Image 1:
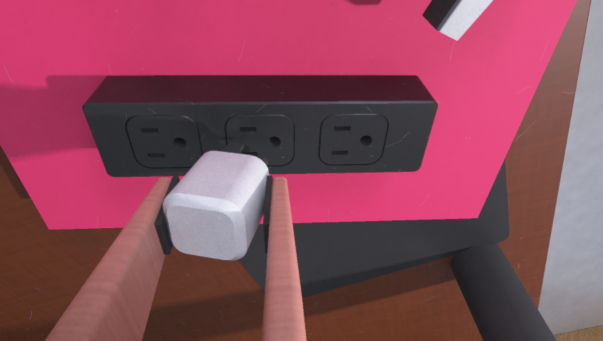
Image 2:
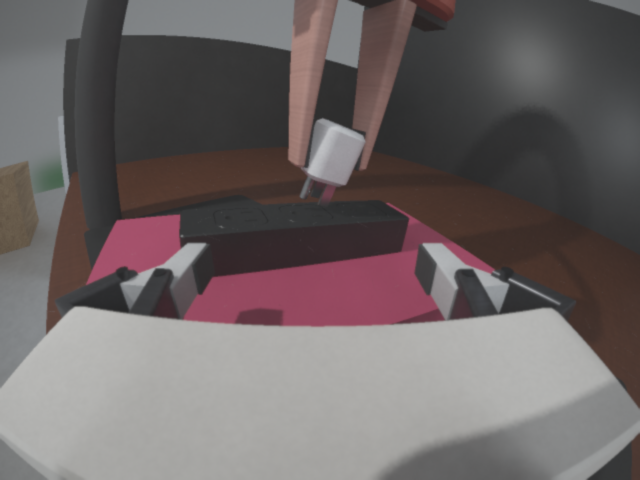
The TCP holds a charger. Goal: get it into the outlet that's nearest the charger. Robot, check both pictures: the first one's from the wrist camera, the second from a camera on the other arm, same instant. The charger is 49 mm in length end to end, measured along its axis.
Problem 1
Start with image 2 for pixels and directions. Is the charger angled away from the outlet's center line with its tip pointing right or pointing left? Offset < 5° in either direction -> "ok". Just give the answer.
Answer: left

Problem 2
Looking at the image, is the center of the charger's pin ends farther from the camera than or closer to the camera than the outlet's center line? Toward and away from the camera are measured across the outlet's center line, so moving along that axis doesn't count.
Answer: farther

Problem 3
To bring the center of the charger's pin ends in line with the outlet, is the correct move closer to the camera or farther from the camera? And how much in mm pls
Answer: closer, 5.7 mm
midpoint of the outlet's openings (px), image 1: (260, 142)
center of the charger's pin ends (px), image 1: (249, 158)
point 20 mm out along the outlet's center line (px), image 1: (259, 171)
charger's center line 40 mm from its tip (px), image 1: (212, 217)
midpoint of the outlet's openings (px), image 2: (305, 212)
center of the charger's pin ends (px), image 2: (311, 199)
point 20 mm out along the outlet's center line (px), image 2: (308, 180)
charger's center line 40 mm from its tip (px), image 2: (336, 140)
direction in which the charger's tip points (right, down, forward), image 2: [-0.38, 0.83, 0.41]
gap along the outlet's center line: 6.5 mm
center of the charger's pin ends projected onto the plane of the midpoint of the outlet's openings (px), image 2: (310, 209)
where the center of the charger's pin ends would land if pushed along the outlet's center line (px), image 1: (250, 150)

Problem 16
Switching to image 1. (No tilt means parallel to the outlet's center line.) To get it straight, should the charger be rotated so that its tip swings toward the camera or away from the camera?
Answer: Toward the camera

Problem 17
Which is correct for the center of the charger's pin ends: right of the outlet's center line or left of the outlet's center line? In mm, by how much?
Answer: left, 4.2 mm
